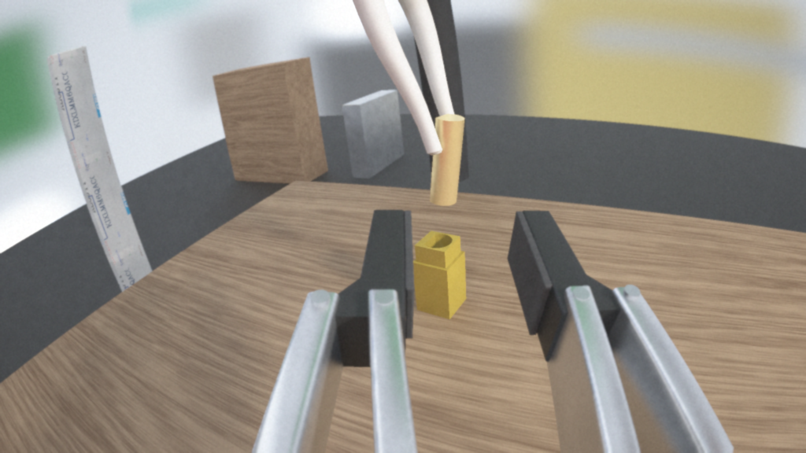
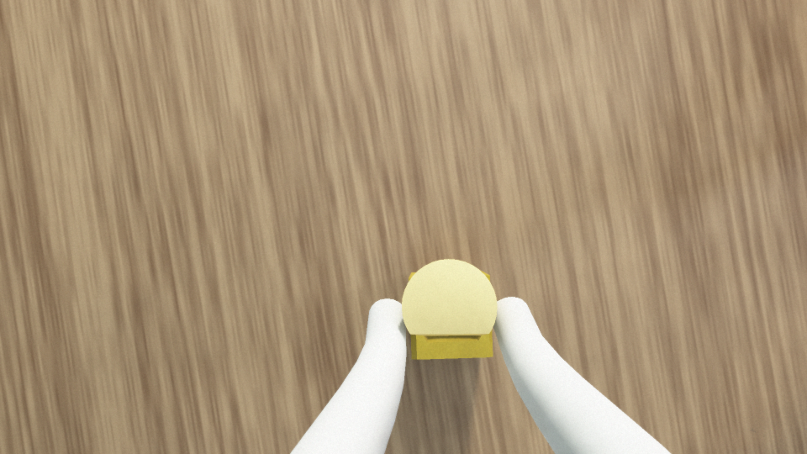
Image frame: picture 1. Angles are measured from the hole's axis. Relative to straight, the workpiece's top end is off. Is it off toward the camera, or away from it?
toward
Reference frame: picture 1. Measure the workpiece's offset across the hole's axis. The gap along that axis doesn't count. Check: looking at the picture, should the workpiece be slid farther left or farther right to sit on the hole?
Farther left
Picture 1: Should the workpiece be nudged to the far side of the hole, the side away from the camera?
Yes
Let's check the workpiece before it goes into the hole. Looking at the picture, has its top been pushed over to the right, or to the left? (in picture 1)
Right
